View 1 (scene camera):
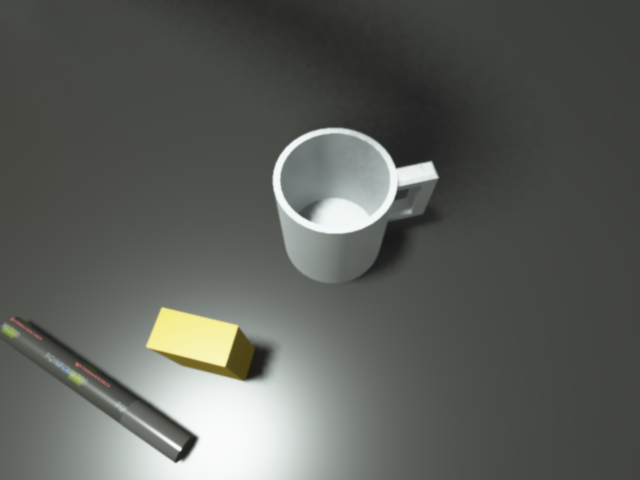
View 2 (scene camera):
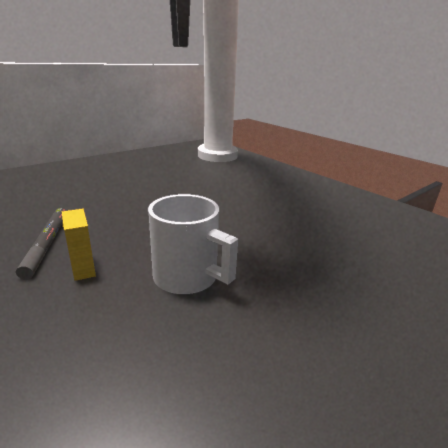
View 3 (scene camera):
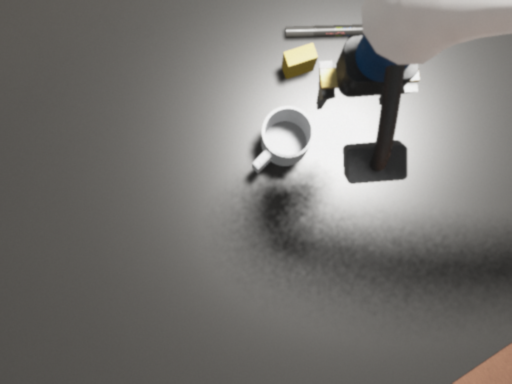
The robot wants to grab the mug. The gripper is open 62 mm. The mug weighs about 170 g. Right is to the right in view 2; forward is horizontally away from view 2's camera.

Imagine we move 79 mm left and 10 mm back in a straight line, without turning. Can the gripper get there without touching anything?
Yes
